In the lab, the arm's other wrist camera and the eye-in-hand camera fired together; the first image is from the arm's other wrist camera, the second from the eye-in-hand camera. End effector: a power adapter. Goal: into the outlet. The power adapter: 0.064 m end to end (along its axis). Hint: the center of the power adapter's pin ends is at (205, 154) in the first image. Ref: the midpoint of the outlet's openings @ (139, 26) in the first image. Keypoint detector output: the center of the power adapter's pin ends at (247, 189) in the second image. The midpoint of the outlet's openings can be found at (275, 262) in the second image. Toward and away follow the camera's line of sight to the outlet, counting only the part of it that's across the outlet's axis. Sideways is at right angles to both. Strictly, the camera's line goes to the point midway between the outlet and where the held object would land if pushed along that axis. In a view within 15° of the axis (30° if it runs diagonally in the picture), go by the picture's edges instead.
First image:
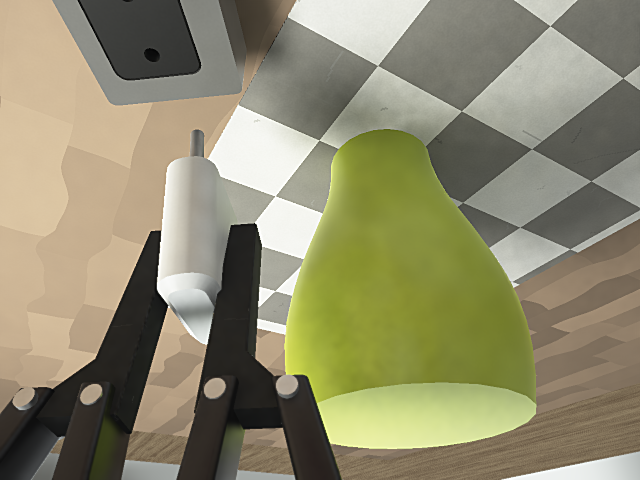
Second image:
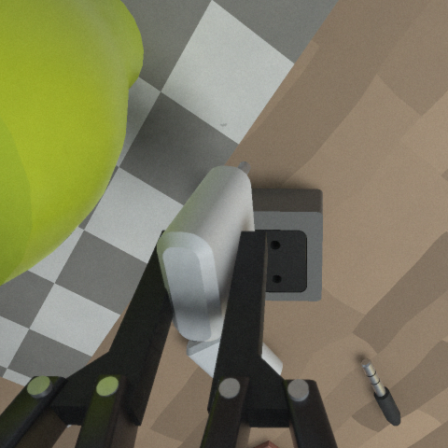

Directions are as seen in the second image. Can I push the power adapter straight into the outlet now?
Not yet. Tilt the power adapter's back end 6° right, pivoting on its leading end. Shift the power adapter 17.7 mm right and 39.2 mm away from the camera. Then guide it straight in.
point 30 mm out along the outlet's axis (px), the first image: (115, 91)
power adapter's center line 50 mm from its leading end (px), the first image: (203, 276)
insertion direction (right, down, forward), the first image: [-0.01, -0.81, 0.58]
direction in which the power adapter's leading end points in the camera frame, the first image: [-0.12, -0.80, 0.59]
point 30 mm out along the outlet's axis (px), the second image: (269, 306)
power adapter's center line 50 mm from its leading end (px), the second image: (205, 266)
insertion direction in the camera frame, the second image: [0.01, -0.55, 0.83]
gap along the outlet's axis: 10.6 mm
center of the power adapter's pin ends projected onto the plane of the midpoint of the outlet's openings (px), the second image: (250, 177)
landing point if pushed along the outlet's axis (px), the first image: (209, 133)

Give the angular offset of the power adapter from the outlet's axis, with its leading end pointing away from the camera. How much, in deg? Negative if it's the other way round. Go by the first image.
3

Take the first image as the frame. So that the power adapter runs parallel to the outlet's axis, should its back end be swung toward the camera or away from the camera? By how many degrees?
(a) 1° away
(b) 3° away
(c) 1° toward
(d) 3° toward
b
